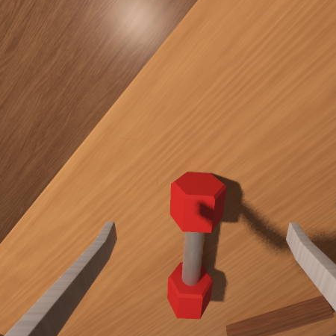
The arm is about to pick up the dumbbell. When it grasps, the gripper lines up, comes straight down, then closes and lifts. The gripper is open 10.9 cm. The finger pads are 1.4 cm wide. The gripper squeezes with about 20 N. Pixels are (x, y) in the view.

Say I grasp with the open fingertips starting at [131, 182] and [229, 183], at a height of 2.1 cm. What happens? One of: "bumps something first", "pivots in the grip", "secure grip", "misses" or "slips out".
pivots in the grip
